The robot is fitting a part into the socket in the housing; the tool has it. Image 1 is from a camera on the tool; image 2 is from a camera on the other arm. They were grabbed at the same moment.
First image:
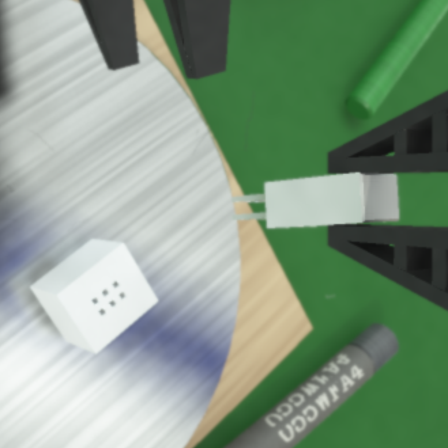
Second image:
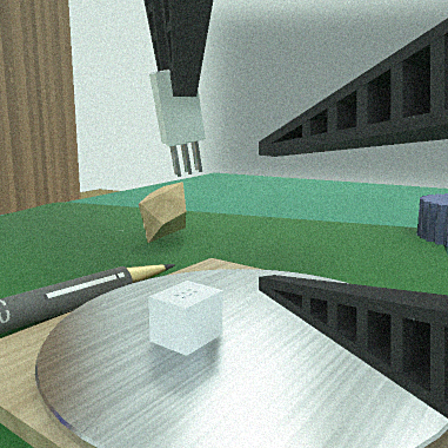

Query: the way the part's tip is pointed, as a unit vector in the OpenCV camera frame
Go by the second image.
[0.14, 0.94, 0.32]

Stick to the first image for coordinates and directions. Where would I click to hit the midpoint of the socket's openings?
[109, 298]

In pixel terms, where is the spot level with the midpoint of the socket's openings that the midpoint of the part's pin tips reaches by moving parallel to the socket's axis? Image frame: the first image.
[126, 204]

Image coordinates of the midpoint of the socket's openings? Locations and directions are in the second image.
[186, 293]

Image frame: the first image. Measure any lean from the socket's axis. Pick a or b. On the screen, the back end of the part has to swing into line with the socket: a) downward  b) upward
a

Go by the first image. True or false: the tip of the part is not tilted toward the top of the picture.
True

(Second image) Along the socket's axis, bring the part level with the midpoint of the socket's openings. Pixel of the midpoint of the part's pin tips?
[190, 319]

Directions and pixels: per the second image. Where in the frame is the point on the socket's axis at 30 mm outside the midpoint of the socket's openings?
[184, 187]

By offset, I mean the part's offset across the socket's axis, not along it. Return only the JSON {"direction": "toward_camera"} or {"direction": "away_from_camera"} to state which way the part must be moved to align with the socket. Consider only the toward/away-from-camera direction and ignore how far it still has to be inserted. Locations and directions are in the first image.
{"direction": "toward_camera"}

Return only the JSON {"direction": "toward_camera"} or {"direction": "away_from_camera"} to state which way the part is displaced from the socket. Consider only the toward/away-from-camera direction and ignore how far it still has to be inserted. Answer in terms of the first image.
{"direction": "away_from_camera"}

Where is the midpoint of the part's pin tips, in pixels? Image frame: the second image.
[188, 173]

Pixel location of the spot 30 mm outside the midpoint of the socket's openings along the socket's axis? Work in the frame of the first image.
[201, 322]

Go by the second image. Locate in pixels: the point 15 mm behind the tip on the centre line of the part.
[177, 107]

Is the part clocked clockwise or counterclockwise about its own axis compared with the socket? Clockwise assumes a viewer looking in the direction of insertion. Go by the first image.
Clockwise

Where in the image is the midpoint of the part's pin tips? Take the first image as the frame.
[245, 208]

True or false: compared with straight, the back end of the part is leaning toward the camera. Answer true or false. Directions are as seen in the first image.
false

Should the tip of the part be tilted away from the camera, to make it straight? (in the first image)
Yes

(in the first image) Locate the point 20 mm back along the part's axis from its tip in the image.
[361, 198]

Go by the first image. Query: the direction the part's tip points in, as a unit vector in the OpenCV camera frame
[-0.75, 0.07, 0.65]

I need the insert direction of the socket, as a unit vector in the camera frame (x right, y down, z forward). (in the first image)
[-0.63, 0.00, 0.78]
